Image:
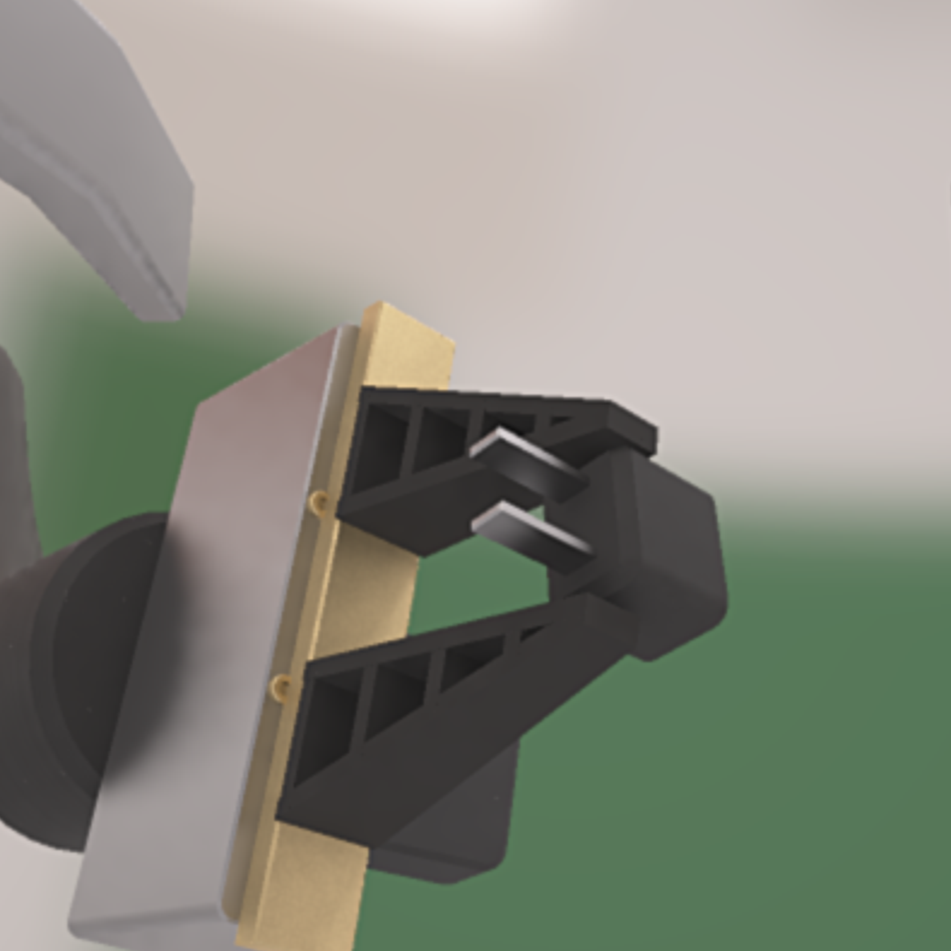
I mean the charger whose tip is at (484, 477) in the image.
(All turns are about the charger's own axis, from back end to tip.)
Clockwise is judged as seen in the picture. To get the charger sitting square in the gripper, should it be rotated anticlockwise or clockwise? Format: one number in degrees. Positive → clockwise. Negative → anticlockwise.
+14
